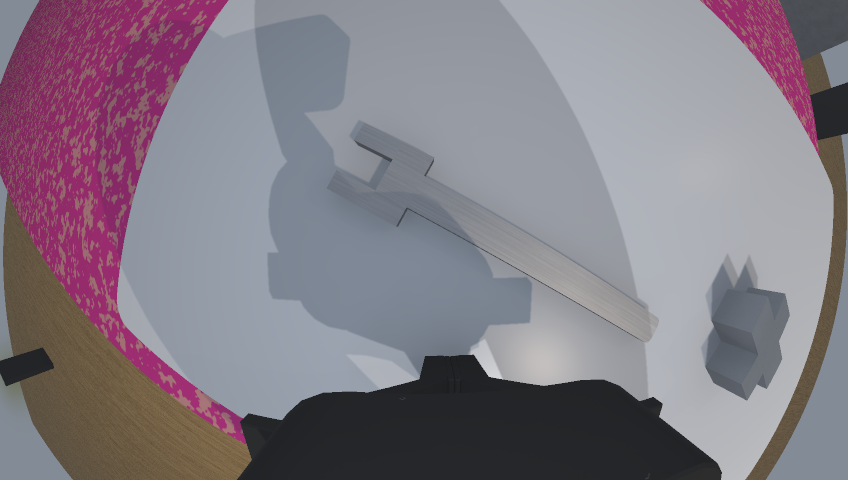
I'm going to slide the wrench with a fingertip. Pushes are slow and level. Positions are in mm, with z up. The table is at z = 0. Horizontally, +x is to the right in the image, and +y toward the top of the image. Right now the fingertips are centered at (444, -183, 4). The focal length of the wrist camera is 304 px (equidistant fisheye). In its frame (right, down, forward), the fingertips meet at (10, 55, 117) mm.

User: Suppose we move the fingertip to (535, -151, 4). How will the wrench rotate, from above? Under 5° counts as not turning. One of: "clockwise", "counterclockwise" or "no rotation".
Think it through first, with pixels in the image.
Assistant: The push goes from (449, 373) to (641, 288).
In the image, it goes mostly right.
The center of mass is at (510, 245).
The push's line passes below the center of mass.
Pushing right, below the center of mass, turns it counterclockwise.
Answer: counterclockwise

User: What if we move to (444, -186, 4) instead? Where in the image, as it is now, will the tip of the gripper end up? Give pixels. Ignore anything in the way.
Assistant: (449, 379)
